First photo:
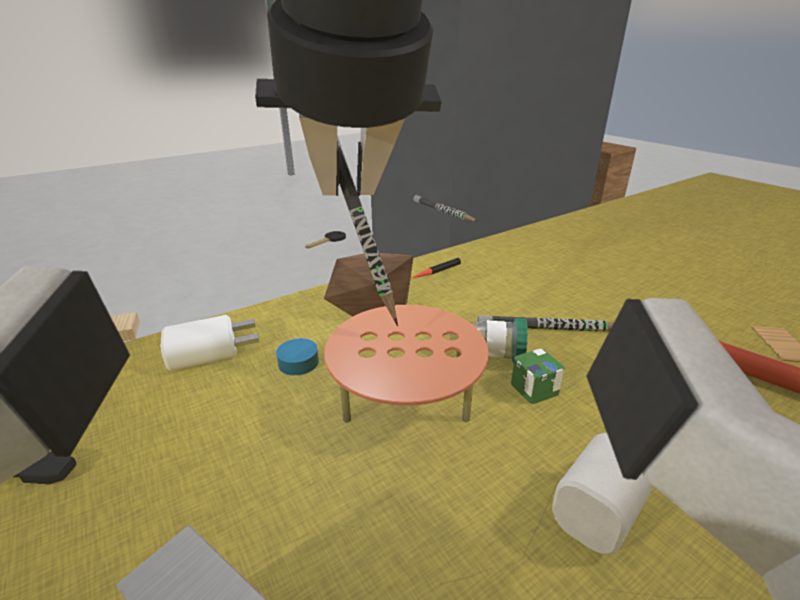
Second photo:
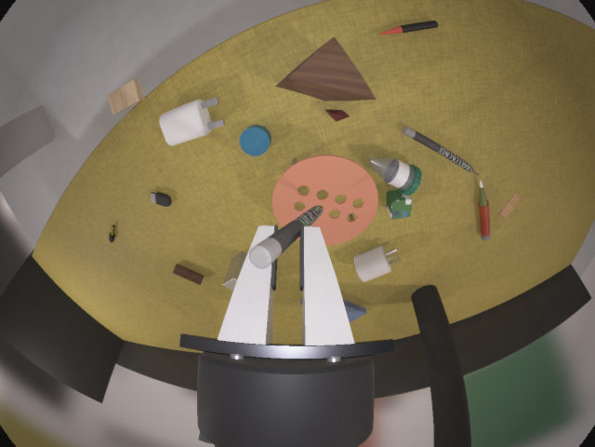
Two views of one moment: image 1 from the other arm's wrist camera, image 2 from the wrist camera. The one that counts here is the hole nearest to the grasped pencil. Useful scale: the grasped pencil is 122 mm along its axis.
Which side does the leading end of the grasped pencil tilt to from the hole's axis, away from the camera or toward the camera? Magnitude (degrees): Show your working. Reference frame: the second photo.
Leading end at (322, 206)
50 mm back along its center line: (308, 218)
If it were straight, that would be at (325, 247)
The difference has a component of 24.3 px toward the camera
At about 1.13 px/mm, that's 24.3 / 1.13 = 21.5 mm
Its rear end leans asin(21.5 / 50) = 25° that way, so its leading end points away from the camera
Final answer: 25 deg away
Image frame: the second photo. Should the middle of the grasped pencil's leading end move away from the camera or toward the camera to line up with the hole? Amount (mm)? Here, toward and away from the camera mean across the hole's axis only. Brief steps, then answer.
The second photo: leading end at (322, 206), hole at (322, 195)
The first photo: leading end at (397, 326), hole at (396, 335)
Let g be the gap along the axis, d the offset away from the second photo's camera, and s the offset to the right in the second photo
s ≈ -0.6 mm
In the second photo it looks 9.7 mm out along the axis: 0.52 g + 0.86 d = 9.7
In the first photo it looks 5.8 mm out along the axis: 0.82 g - 0.54 d + 0.18 s = 5.8
Solving: g = 10.5 mm, d = 5.0 mm
Final answer: 5.0 mm toward
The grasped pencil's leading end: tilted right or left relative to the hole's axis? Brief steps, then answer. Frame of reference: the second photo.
Leading end at (322, 206)
50 mm back along its center line: (308, 218)
If it were straight, that would be at (325, 247)
The difference has a component of 14.4 px left
At about 1.49 px/mm, that's 14.4 / 1.49 = 9.7 mm
Its rear end leans asin(9.7 / 50) = 11° that way, so its leading end points right
Final answer: right
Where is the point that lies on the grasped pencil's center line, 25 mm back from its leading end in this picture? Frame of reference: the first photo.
(384, 288)
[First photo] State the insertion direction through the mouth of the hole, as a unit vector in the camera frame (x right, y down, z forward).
[0.01, 0.87, 0.50]
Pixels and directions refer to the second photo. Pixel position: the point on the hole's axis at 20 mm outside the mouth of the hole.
(323, 207)
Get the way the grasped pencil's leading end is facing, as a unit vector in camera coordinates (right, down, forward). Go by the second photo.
[0.29, -0.22, 0.93]
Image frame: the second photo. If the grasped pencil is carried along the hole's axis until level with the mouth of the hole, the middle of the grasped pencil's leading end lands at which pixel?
(322, 200)
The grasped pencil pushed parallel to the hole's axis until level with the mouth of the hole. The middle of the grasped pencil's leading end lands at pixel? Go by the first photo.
(397, 340)
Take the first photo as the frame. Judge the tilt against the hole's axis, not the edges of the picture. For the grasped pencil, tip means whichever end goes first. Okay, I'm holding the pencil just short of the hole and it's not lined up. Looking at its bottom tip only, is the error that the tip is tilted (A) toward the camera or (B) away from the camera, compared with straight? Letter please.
A
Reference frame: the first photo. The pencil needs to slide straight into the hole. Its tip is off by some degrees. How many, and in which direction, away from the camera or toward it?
21 degrees, toward the camera.
